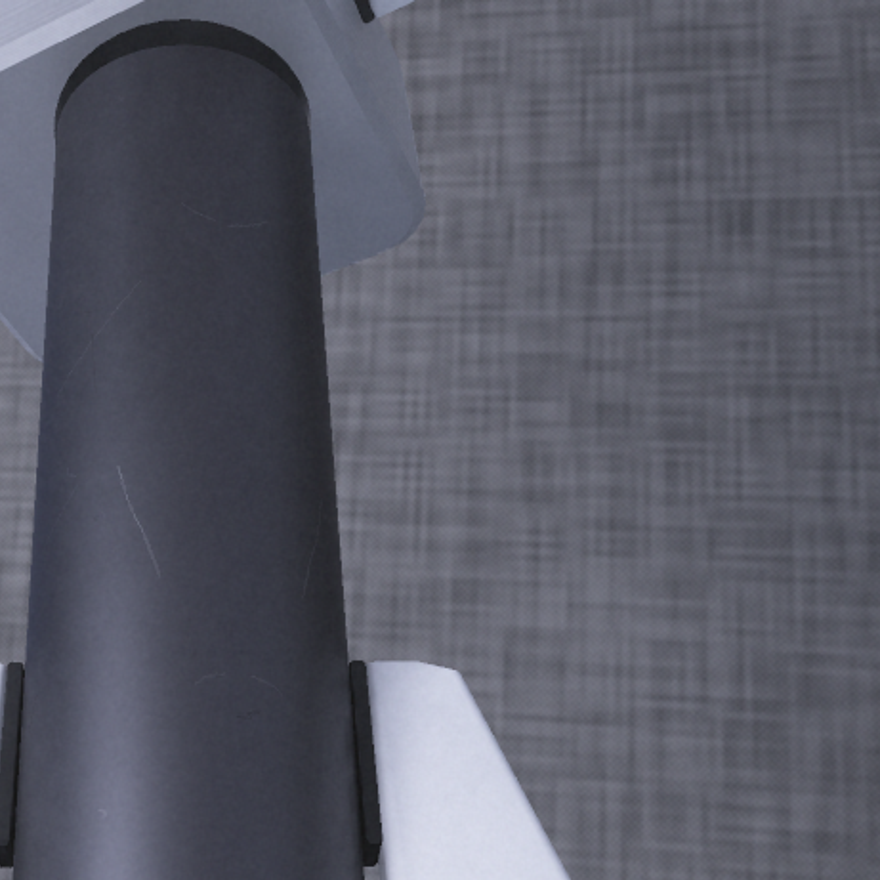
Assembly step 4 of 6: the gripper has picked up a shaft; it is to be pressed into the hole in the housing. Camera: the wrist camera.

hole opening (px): (182, 134)
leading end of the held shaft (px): (183, 145)
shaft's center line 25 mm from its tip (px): (184, 324)
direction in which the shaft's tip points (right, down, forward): [0.00, -0.84, 0.55]
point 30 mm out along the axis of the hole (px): (184, 318)
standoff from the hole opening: 2.4 mm
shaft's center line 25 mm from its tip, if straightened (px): (184, 298)
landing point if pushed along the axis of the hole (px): (183, 132)
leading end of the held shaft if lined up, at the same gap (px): (182, 147)

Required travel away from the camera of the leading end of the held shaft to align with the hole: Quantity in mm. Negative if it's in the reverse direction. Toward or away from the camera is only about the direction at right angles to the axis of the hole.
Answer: 0.3

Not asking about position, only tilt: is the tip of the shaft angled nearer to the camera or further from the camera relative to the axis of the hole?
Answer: nearer
